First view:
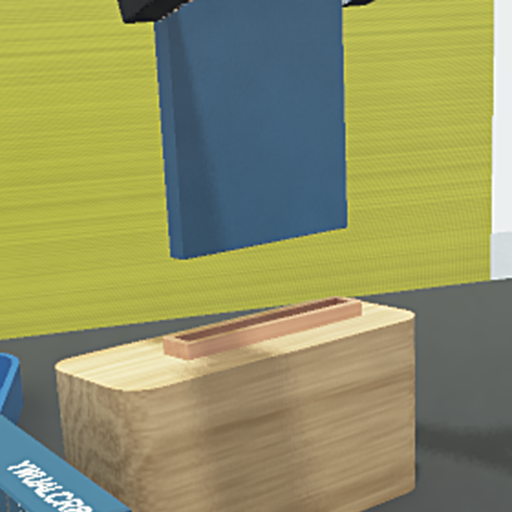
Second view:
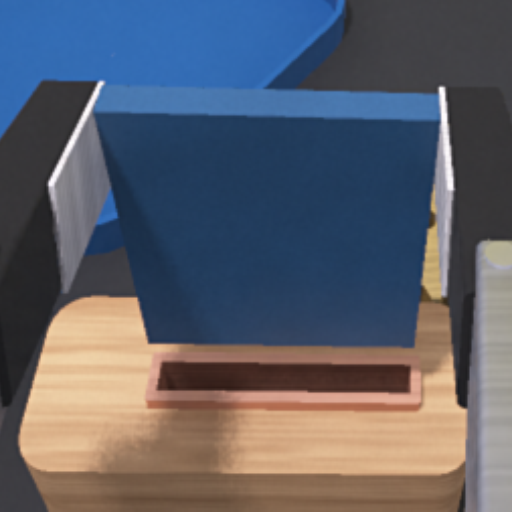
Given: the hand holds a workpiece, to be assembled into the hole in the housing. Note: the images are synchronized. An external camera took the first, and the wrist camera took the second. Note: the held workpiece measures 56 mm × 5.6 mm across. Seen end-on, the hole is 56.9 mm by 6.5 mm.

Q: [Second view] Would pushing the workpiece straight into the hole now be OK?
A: Yes. It's lined up and straight, so slide it straight in.
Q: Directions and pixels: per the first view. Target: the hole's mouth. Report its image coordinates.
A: (266, 318)
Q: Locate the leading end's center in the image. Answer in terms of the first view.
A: (262, 242)
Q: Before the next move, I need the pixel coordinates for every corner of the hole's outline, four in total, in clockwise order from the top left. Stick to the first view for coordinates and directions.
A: (173, 337), (335, 298), (351, 301), (188, 341)
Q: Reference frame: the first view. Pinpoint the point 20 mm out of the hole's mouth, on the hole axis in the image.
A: (262, 243)
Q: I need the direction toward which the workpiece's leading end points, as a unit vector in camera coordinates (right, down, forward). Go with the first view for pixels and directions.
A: [0.05, 0.94, 0.32]
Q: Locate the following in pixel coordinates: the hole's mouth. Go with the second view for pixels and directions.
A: (285, 377)
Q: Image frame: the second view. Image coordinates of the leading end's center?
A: (283, 333)
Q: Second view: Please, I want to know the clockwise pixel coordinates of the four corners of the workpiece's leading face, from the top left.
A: (153, 318), (413, 322), (414, 348), (148, 344)
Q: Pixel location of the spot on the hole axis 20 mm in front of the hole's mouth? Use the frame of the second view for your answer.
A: (283, 334)
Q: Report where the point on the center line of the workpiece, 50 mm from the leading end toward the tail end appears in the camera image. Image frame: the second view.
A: (275, 198)
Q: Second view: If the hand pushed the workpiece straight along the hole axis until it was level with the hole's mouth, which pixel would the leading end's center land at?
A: (285, 377)
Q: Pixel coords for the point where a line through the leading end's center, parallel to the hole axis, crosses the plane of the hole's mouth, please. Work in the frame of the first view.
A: (266, 318)
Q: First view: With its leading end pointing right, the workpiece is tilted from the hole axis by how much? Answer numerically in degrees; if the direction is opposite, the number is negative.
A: 0
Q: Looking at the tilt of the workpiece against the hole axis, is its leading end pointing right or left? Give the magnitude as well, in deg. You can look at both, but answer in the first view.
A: 0 degrees
